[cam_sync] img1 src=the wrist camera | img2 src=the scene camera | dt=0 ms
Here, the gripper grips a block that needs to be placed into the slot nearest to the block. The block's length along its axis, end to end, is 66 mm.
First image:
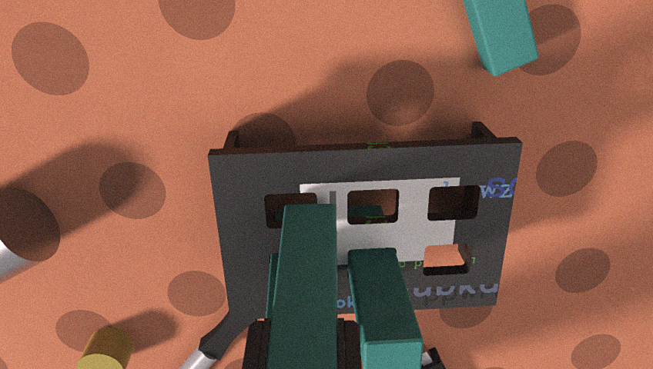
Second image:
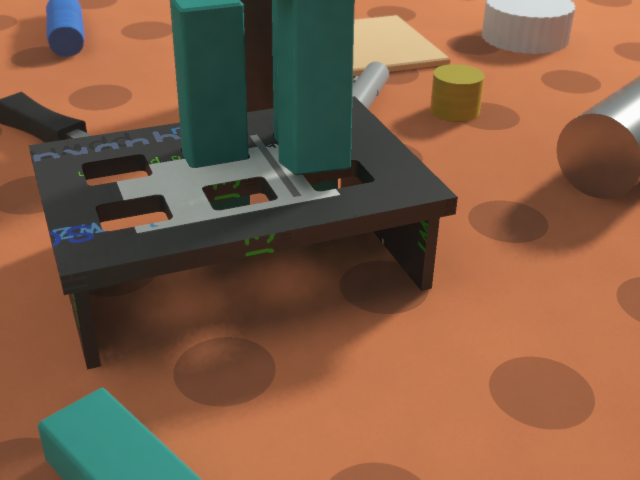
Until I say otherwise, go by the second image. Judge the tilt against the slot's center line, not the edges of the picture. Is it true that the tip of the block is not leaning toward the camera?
No
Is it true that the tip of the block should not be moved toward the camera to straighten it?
Yes
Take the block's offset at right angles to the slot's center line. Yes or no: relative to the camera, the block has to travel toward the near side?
No
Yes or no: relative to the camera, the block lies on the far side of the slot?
No
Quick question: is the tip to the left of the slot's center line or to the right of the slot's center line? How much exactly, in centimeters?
left, 0.5 cm
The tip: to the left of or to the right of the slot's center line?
left
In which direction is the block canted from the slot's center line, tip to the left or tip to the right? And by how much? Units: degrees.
right, 1 deg
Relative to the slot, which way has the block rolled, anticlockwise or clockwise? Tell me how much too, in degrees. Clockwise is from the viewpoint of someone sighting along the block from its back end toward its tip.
anticlockwise, 1 deg
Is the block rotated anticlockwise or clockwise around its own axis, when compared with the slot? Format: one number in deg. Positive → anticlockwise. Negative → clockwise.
1
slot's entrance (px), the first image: [291, 210]
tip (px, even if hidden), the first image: [310, 217]
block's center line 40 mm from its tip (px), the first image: [305, 336]
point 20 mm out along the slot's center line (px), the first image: [290, 249]
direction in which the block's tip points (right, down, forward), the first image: [0.00, -0.59, 0.80]
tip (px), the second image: [314, 166]
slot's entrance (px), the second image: [337, 175]
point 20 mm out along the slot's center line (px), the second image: [339, 96]
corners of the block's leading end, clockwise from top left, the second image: [280, 163], [332, 157], [349, 168], [295, 175]
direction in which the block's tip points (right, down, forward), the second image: [-0.01, 0.92, 0.38]
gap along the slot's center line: 0.3 cm
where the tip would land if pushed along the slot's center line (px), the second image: [314, 178]
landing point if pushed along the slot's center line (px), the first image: [310, 211]
